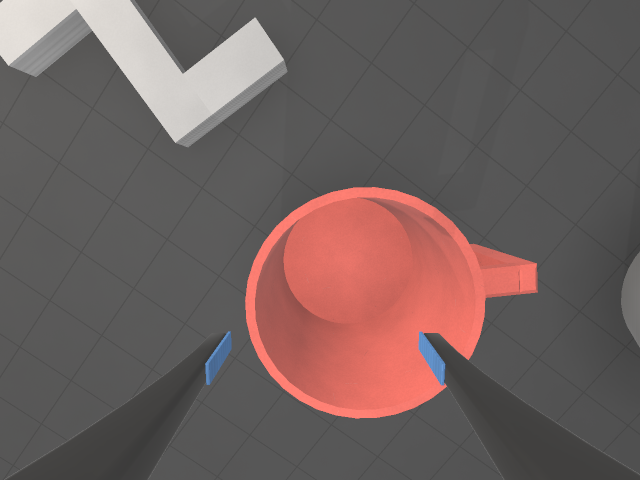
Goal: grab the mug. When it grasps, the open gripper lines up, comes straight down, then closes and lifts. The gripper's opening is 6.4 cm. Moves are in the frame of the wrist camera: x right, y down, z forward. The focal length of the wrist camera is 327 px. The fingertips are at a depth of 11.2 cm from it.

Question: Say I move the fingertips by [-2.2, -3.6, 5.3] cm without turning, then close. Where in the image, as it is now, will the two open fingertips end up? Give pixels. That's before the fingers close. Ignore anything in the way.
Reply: [216, 237] and [342, 237]

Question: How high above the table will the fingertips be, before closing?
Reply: 4.1 cm

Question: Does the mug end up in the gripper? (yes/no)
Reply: yes

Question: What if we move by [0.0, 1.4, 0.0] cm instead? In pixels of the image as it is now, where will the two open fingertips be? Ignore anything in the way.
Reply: [231, 381] and [418, 381]

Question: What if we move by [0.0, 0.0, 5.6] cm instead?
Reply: [260, 307] and [385, 306]

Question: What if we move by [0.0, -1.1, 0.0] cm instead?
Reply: [231, 307] and [418, 307]

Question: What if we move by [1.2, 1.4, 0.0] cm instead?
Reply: [267, 382] and [455, 382]

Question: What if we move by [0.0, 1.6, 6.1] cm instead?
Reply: [262, 334] and [383, 334]

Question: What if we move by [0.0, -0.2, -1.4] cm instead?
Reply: [219, 346] and [432, 346]

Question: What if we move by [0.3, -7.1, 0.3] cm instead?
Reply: [242, 137] and [424, 135]

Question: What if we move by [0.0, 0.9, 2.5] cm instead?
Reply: [247, 343] and [400, 343]
